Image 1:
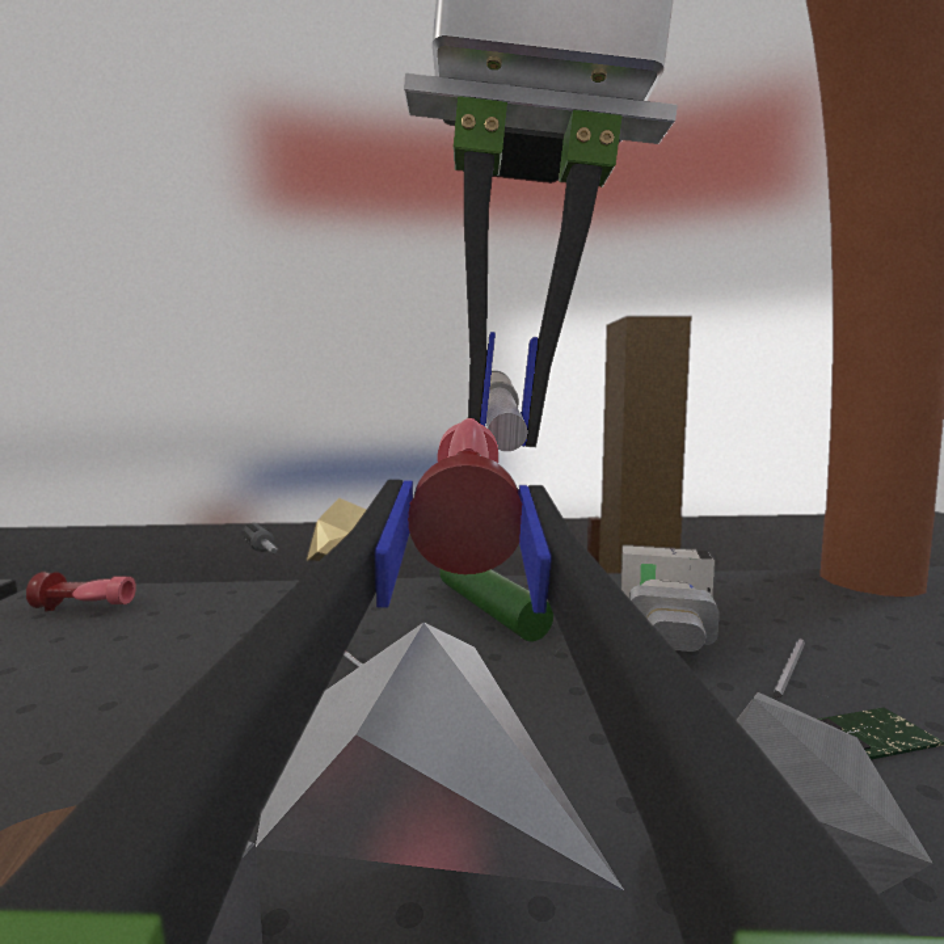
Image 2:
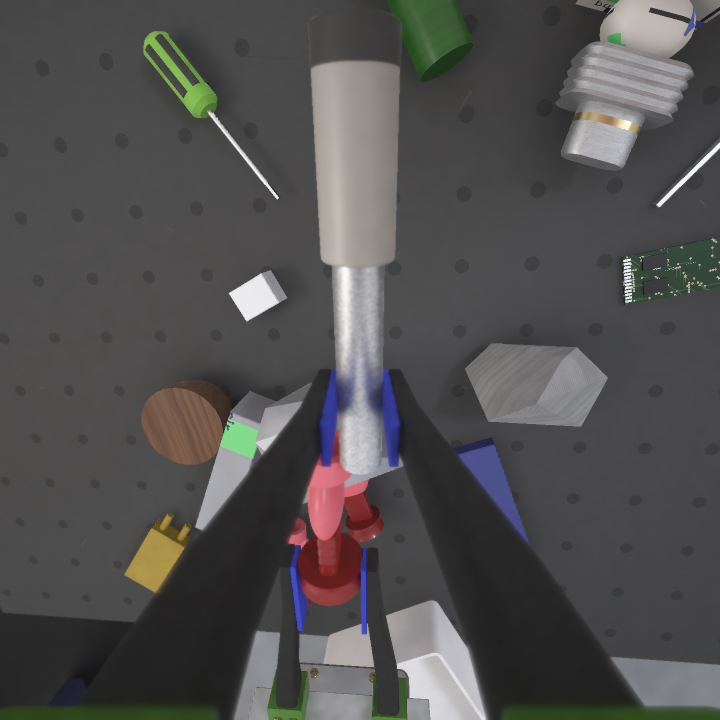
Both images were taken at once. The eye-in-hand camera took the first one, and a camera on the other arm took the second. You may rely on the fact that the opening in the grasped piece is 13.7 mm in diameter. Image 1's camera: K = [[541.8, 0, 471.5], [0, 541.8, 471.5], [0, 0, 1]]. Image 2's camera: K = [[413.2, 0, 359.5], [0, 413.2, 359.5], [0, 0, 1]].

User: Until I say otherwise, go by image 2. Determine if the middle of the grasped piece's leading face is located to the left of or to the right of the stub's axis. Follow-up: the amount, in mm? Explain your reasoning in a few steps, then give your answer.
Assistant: Leading end at [323, 446], stub at [360, 460]
Gap along the axis ≈ 0.2 mm
Pushed straight on, it lands at [323, 445]
Its miss has a component of 36.3 px left
Scale that way ≈ 3.03 px/mm
Offset = 36.3 / 3.03 = 12.0 mm
Final answer: left, 12.0 mm
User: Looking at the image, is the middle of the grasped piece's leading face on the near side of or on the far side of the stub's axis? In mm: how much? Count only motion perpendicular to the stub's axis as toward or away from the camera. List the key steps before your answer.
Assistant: Image 2: leading end at [323, 446], stub at [360, 460]
Image 1: leading end at [468, 450], stub at [507, 432]
Let g be the gap along the axis, d the offset away from image 2's camera, and s the offset to the right in image 2
s ≈ -12.0 mm
In image 2 it looks -4.8 mm out along the axis: 0.77 g - 0.64 d - 0.04 s = -4.8
In image 1 it looks 2.0 mm out along the axis: 0.22 g + 0.87 d + 0.44 s = 2.0
Solving: g = 0.1 mm, d = 8.3 mm
Final answer: far side, 8.3 mm
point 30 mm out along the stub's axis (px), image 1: [514, 454]
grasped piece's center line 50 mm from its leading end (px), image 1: [467, 499]
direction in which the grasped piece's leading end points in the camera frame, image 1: [0.00, -0.28, 0.96]
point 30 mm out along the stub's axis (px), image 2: [361, 526]
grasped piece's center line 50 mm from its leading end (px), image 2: [330, 548]
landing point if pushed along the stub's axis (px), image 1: [468, 450]
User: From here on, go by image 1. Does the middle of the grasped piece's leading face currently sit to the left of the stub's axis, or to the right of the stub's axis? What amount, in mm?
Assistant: left, 13.2 mm
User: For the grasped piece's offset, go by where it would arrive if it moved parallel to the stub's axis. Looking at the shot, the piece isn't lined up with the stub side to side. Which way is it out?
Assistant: Left
